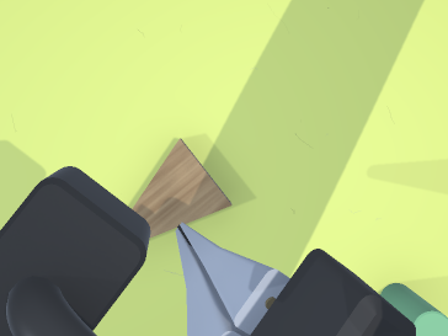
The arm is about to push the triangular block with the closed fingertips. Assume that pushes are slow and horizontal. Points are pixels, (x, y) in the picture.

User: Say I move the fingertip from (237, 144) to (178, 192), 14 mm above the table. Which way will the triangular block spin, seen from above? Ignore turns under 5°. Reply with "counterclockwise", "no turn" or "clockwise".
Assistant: no turn
